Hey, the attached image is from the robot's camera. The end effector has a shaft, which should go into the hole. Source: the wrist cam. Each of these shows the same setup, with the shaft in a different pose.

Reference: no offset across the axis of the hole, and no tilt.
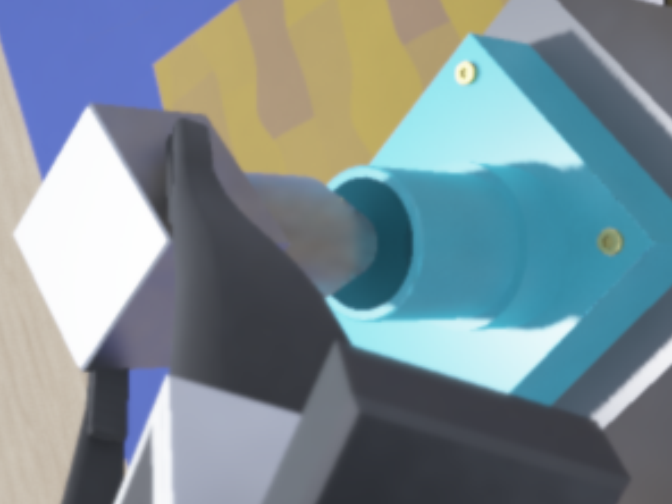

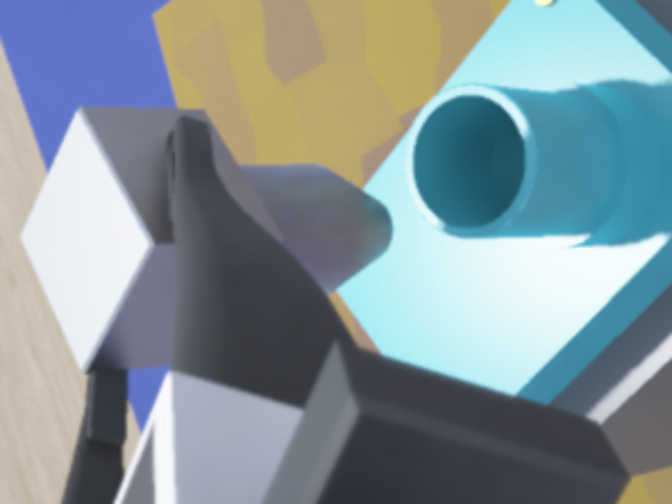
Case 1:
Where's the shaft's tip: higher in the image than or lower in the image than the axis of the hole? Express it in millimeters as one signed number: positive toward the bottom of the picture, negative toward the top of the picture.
11.3
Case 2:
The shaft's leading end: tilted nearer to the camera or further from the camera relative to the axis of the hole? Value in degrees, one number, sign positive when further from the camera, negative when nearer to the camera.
-9
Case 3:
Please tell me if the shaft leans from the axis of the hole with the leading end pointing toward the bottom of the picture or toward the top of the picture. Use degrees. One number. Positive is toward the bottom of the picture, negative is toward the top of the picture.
-2
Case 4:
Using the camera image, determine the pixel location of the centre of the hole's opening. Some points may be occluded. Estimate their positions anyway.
(466, 161)
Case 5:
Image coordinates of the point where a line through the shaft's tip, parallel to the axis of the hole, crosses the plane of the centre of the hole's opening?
(428, 227)
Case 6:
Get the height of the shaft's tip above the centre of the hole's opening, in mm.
15.0 mm

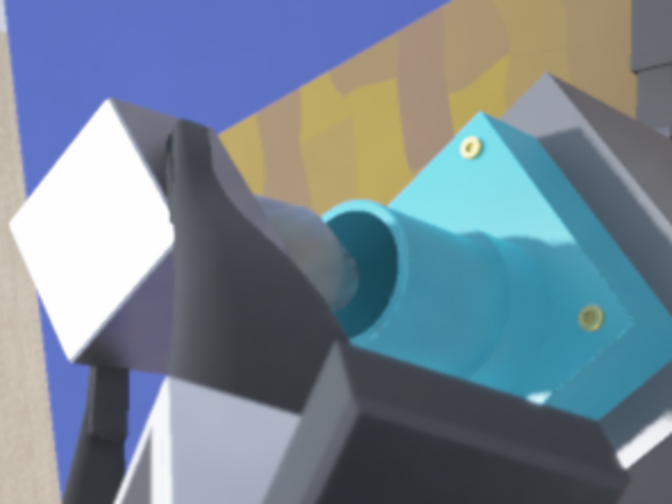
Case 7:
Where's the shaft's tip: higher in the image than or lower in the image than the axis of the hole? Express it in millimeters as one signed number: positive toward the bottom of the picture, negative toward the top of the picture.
1.5
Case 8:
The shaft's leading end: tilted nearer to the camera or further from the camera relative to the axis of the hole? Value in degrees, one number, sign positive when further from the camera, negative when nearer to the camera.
5
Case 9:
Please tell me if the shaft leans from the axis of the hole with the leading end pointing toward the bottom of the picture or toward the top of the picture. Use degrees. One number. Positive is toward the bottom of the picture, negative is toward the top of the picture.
-4
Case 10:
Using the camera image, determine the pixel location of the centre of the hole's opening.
(345, 274)
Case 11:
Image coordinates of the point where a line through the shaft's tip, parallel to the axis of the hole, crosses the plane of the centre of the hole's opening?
(337, 281)
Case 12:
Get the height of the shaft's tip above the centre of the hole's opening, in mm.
0.7 mm

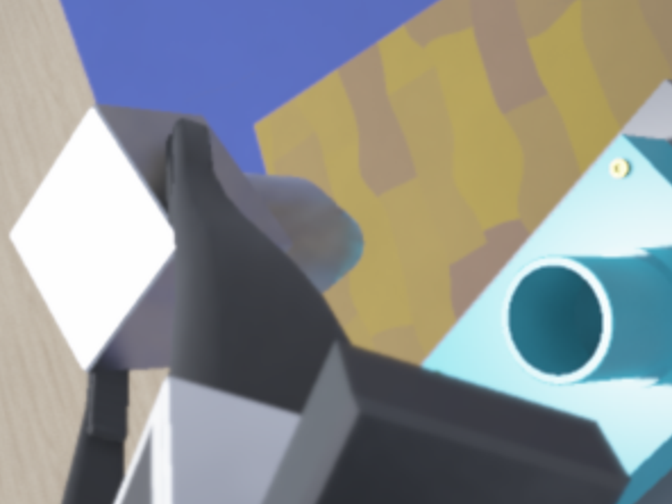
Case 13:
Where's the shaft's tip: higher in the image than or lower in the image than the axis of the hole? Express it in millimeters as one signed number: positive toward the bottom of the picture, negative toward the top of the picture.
-14.4
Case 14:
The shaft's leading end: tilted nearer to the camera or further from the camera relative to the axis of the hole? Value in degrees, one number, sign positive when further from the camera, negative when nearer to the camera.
4
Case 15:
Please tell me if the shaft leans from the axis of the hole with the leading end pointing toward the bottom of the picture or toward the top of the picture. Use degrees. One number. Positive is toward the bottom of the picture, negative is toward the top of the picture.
0
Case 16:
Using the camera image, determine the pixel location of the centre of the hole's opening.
(554, 320)
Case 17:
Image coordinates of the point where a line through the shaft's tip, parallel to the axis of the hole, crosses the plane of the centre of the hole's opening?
(568, 247)
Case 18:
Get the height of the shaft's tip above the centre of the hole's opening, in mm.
65.6 mm

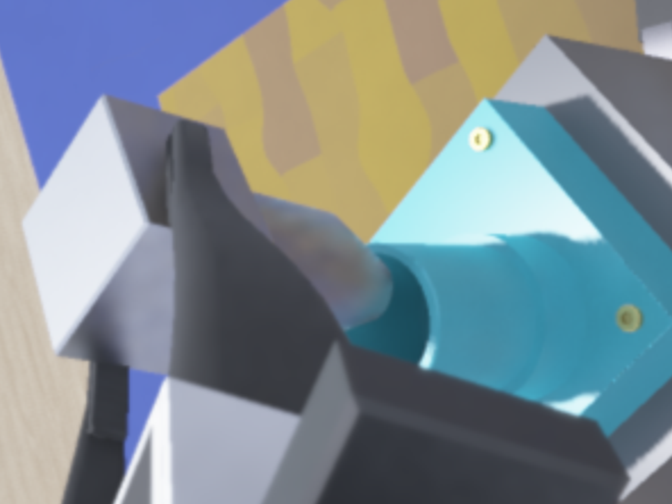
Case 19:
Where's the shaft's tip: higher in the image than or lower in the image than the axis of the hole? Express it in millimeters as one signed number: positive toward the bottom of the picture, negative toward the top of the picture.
-5.0
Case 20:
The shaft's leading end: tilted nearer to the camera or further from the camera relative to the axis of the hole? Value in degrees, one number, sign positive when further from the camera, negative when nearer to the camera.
-6
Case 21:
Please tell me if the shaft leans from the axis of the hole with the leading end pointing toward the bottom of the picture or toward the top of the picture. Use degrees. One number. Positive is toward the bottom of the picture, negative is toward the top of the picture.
11
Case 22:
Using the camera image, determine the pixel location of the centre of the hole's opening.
(376, 321)
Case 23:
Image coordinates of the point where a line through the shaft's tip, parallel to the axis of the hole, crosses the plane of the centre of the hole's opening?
(381, 290)
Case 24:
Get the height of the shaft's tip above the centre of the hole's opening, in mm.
2.5 mm

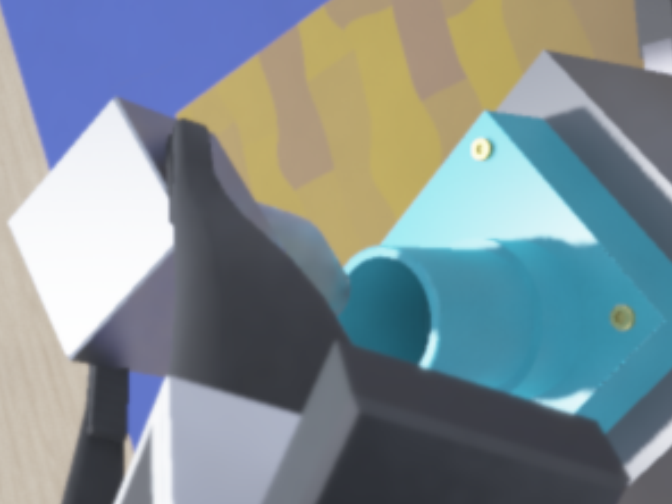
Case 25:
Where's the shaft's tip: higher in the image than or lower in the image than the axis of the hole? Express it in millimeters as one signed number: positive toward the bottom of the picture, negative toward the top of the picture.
-5.0
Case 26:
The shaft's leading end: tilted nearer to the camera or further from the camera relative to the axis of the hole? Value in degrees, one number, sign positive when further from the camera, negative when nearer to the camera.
8
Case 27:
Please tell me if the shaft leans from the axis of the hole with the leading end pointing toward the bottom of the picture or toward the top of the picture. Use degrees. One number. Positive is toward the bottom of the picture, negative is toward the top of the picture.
9
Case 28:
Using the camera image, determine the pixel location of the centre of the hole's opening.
(380, 320)
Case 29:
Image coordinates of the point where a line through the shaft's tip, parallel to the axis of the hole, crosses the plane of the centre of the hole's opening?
(374, 291)
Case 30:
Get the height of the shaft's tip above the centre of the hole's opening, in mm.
11.9 mm

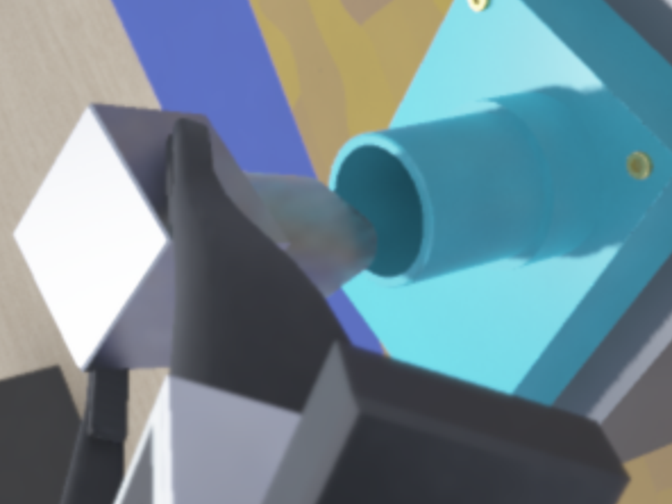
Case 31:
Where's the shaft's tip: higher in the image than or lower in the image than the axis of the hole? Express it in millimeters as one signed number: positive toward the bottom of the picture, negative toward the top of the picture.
4.3
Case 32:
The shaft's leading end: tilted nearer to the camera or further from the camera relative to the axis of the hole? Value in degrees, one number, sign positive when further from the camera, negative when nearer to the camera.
10
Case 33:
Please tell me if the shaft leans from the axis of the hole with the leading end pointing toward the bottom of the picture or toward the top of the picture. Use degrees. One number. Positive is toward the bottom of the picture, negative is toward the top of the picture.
10
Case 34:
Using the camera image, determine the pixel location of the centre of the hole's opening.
(376, 211)
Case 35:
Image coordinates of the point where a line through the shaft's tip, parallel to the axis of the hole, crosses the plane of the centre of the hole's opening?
(371, 239)
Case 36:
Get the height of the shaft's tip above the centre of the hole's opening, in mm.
3.6 mm
